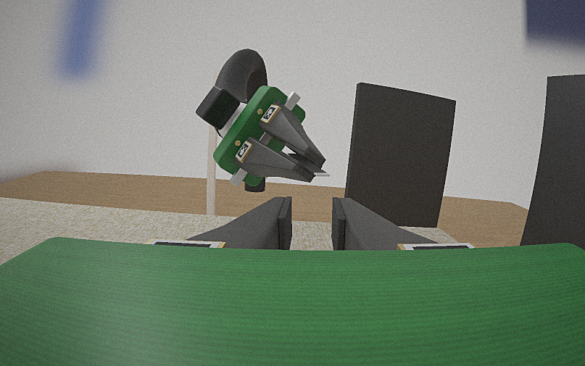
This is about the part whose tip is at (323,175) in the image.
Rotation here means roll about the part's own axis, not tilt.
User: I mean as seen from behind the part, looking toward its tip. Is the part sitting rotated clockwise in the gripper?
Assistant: Yes

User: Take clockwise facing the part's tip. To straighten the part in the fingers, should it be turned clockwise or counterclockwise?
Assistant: Clockwise

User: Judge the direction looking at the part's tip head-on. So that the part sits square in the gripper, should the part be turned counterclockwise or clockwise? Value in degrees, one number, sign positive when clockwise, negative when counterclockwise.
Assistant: 30.8
